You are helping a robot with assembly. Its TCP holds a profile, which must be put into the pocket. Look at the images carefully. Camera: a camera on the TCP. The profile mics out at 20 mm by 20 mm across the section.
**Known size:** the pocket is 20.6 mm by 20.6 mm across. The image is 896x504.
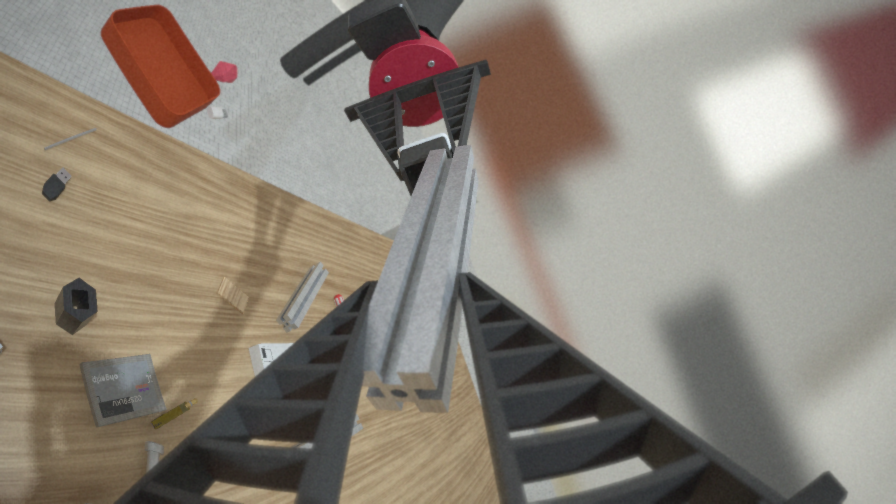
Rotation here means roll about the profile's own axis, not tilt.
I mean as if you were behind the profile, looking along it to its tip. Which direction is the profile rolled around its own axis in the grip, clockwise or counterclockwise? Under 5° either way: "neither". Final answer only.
Counterclockwise
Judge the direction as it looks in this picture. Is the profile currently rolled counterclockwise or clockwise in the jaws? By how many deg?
Counterclockwise, 9°
